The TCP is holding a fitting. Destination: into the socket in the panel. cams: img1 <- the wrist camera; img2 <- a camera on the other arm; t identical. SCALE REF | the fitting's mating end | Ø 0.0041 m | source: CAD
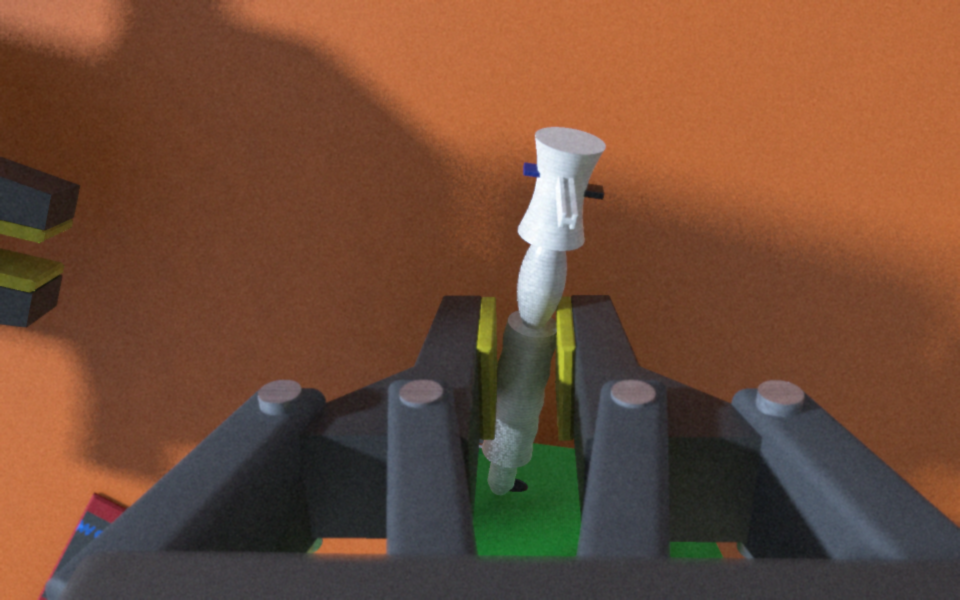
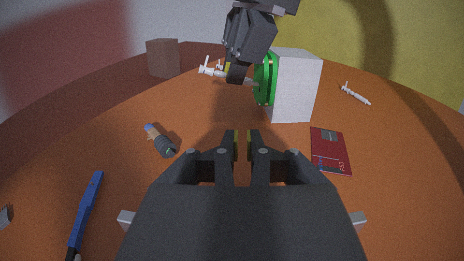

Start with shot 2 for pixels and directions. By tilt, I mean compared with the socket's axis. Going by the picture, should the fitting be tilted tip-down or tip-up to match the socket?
tip-up
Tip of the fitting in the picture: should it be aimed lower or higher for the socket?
higher
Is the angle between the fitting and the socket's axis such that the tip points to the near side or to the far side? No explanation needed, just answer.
far side
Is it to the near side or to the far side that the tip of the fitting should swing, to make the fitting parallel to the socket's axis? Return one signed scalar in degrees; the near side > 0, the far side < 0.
6
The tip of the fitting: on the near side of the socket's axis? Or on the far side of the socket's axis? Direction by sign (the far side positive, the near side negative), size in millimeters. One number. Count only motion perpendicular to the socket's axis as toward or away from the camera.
-4.8
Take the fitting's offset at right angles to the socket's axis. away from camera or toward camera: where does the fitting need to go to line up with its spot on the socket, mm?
away from camera, 4.8 mm
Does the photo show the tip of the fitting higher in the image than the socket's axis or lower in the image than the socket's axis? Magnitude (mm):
higher, 4.8 mm
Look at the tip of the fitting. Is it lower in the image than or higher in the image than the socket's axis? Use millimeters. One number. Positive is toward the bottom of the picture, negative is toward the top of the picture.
-4.8
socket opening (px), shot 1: (512, 484)
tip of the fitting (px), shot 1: (499, 489)
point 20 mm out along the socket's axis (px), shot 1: (531, 366)
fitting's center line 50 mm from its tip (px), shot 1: (560, 188)
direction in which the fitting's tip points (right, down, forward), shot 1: [-0.14, 0.85, 0.51]
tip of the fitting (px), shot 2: (258, 84)
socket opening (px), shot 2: (259, 89)
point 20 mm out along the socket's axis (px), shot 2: (238, 90)
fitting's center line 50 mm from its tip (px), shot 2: (206, 70)
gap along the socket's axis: 1.9 mm
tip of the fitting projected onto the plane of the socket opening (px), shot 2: (260, 84)
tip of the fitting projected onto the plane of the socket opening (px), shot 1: (497, 500)
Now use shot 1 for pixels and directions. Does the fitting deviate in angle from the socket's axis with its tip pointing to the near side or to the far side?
far side
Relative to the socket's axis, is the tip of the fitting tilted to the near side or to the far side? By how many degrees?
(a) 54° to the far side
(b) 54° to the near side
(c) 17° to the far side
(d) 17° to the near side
c
